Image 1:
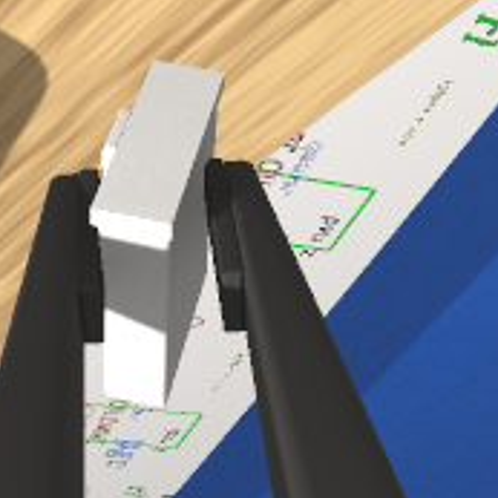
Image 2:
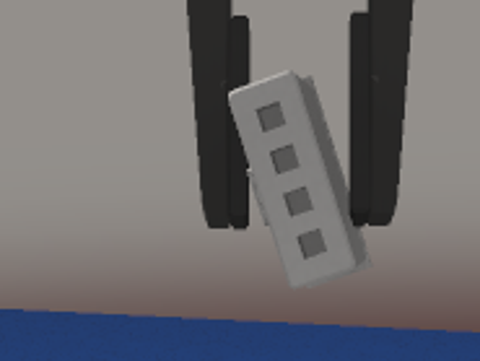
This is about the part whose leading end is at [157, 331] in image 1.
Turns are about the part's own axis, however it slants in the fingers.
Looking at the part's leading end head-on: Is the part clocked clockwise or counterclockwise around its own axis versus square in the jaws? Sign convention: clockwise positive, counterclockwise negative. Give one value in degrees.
-18
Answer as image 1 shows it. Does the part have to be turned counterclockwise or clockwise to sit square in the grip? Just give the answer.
Counterclockwise
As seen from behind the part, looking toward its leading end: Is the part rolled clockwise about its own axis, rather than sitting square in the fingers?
Yes
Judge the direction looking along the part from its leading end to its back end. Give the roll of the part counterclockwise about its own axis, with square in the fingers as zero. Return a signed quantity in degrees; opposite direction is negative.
+18
